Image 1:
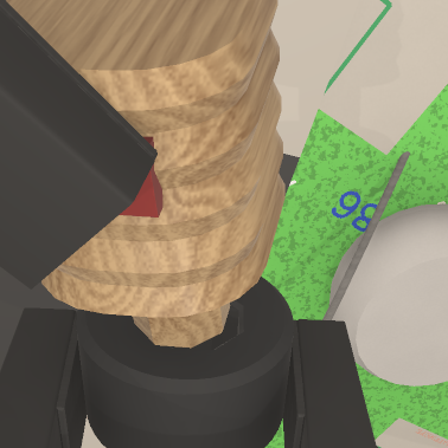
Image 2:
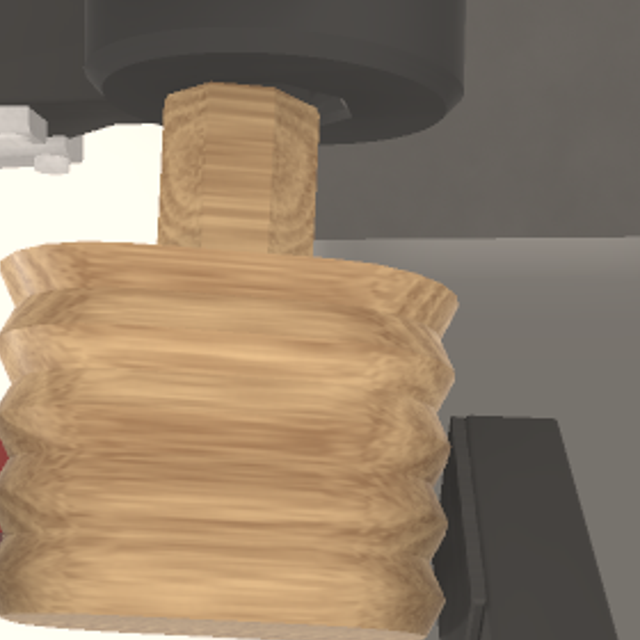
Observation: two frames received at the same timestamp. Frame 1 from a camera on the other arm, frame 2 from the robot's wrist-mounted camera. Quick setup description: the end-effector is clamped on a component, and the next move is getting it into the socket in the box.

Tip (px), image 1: (183, 318)
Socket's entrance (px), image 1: (194, 316)
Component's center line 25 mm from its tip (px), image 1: (163, 194)
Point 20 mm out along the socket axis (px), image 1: (195, 221)
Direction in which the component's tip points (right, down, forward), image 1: [0.01, 0.68, 0.73]
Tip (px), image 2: (242, 112)
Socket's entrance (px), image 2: (265, 106)
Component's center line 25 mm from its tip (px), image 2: (231, 348)
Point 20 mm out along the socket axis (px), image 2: (261, 298)
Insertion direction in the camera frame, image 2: [0.03, -1.00, -0.06]
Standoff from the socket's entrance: 1.1 mm
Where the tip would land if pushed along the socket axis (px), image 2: (243, 101)
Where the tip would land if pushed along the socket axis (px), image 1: (183, 323)
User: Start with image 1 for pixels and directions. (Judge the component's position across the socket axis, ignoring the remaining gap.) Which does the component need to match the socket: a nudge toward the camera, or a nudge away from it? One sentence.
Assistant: It needs a nudge away from the camera.
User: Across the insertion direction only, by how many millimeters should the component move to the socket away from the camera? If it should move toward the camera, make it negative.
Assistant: +1.9 mm
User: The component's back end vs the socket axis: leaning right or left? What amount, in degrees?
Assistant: 6.9 deg left
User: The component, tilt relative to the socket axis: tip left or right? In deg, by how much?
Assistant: 6.9 deg right
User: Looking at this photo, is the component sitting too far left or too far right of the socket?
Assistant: It's sitting too far left.
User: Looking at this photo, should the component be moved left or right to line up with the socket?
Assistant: It should be moved right.
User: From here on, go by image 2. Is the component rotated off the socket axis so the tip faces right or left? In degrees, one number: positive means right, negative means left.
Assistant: 1.6
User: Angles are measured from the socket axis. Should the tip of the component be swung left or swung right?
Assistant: It should be swung left.
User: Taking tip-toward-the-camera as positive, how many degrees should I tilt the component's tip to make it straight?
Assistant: 6.8 degrees
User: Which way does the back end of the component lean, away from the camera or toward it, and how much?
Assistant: Toward the camera, 6.8 degrees.
